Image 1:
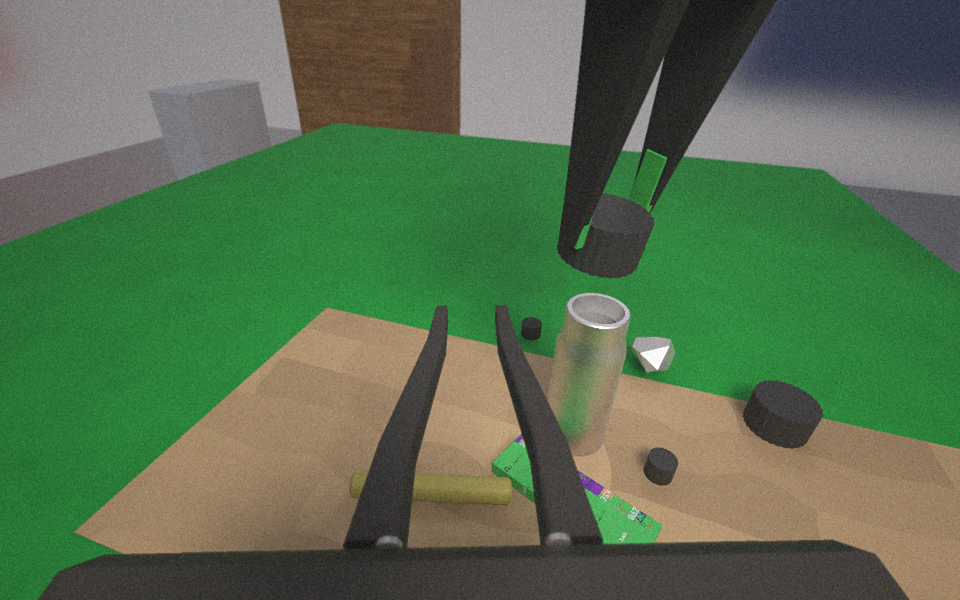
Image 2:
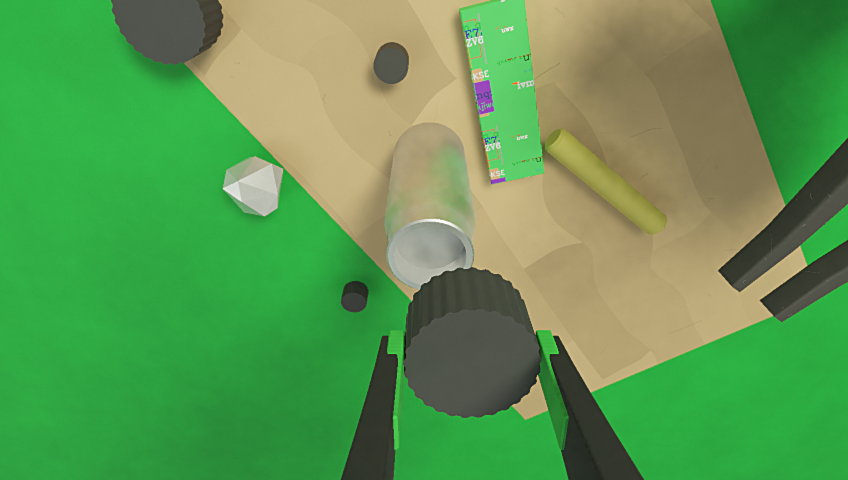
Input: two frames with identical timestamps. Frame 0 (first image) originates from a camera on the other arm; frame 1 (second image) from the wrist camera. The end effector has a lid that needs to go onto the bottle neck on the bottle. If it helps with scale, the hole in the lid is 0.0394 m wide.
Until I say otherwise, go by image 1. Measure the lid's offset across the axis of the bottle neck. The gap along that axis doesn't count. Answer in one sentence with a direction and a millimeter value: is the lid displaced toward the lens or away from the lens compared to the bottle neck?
It is displaced 11.2 mm toward the lens.

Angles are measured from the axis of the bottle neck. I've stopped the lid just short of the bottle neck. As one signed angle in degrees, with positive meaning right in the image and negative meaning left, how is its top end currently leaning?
6.2°

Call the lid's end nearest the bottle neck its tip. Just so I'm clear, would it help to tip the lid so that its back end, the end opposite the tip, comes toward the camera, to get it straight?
No

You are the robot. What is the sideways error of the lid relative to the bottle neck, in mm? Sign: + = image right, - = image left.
-6.6 mm

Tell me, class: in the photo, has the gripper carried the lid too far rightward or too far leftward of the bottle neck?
It has carried it too far leftward.
